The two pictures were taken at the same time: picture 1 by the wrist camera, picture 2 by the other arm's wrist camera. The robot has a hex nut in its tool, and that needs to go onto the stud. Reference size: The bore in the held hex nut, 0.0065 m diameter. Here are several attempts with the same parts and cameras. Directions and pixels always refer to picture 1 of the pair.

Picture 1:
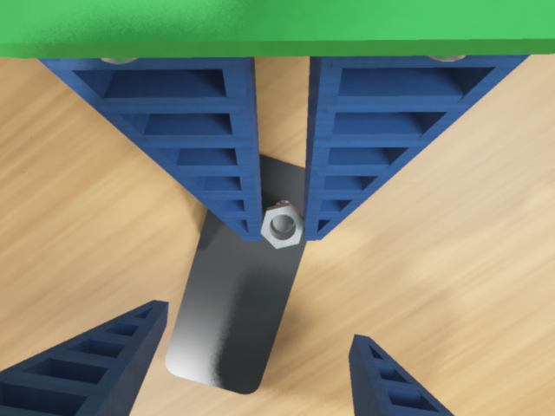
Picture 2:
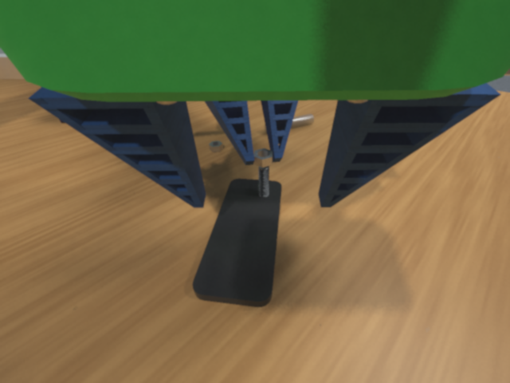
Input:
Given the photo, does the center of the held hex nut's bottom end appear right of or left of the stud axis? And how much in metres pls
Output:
0.0002 m left

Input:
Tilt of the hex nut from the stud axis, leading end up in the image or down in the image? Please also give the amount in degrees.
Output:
2.1° up

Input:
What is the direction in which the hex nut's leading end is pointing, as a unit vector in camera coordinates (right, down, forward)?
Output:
[0.02, -0.18, 0.98]

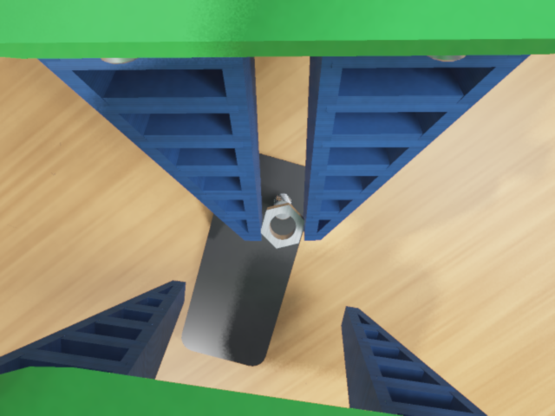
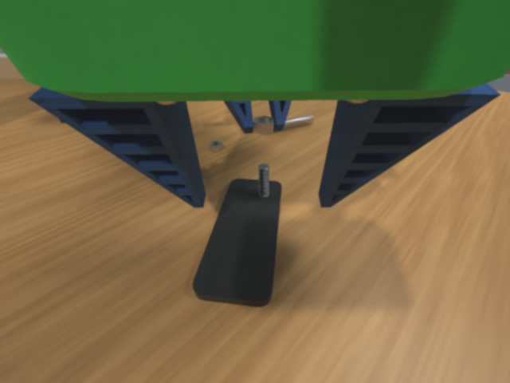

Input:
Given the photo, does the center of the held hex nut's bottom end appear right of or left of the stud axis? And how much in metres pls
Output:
0.0000 m

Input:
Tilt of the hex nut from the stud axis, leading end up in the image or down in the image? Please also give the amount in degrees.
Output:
0.0°

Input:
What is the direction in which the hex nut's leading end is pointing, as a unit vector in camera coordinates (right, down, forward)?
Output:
[0.01, -0.15, 0.99]
